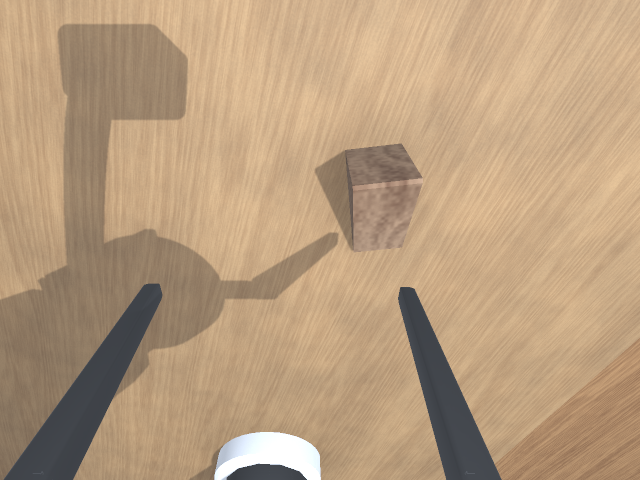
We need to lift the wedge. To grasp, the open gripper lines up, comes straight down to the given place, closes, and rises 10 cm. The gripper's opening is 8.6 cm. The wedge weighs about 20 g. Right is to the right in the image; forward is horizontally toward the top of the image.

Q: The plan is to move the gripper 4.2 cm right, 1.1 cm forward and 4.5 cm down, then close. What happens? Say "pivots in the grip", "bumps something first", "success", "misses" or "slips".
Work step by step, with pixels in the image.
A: Open fingertips: (284, 203) and (475, 207)
Their height above the table: 2.1 cm
Way in: clear.
The fingers overlap it by 1.1 cm from their tips.
Width at the pads: 2.7 cm
Once gripped, the pads press on it about 10° from head-on.
Weight: about 20 g
Center of mass: (378, 198), 0.1 cm horizontally from the middle of where it's gripped
The pads can hold that.
Answer: success
